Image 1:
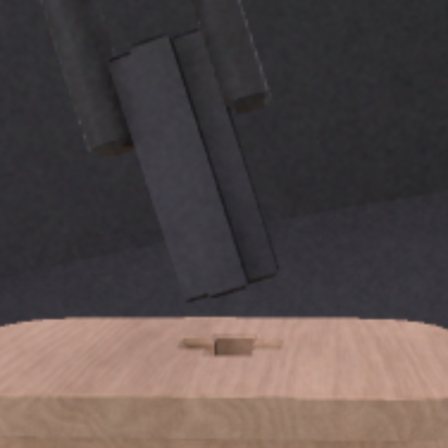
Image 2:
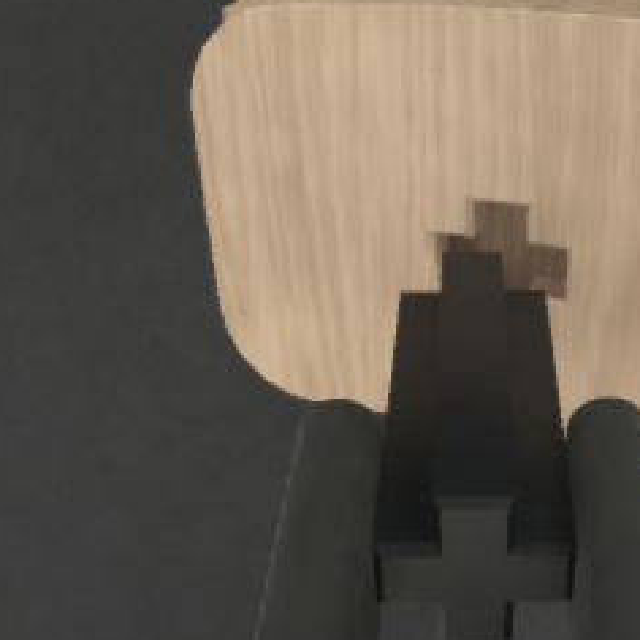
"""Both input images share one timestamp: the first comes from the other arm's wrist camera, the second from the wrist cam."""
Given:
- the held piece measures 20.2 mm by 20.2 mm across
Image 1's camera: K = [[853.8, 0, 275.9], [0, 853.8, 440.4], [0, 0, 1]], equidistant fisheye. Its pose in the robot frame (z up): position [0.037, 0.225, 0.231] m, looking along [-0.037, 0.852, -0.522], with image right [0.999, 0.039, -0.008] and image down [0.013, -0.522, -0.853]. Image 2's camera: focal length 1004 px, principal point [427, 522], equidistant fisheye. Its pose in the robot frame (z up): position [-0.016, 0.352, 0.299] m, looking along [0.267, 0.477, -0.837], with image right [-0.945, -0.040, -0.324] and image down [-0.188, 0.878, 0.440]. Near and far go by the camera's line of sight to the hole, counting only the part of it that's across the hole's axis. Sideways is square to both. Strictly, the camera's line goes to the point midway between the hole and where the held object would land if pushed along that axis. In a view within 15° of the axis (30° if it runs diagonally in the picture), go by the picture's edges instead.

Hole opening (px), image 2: [498, 268]
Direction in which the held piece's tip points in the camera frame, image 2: [0.03, -0.66, 0.75]
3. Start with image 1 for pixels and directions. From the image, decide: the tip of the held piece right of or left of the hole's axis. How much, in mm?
Right, 0.6 mm
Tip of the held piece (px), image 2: [472, 312]
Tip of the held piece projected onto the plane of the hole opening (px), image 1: [234, 342]
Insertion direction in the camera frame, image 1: [0.00, 0.95, 0.32]
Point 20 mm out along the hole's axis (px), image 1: [230, 250]
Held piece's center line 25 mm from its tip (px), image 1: [197, 174]
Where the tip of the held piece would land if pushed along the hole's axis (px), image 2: [495, 277]
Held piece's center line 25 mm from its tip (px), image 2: [473, 412]
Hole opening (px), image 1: [231, 343]
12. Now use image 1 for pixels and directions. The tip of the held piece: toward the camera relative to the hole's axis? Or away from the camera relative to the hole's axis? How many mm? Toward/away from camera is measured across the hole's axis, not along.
Away, 1.5 mm
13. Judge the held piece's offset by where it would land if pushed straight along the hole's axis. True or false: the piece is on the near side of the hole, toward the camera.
False
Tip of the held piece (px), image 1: [233, 287]
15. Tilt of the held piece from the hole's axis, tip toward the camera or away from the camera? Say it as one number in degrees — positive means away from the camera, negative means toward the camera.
-2
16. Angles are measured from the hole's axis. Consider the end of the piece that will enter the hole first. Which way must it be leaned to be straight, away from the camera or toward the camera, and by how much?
Away from the camera, 2°
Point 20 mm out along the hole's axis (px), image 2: [458, 330]
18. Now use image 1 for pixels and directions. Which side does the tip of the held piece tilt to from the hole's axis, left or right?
Right
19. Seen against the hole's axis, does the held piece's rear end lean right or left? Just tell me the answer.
Left
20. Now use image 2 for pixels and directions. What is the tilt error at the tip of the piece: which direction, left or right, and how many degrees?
Left, 15°
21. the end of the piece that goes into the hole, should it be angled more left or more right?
right
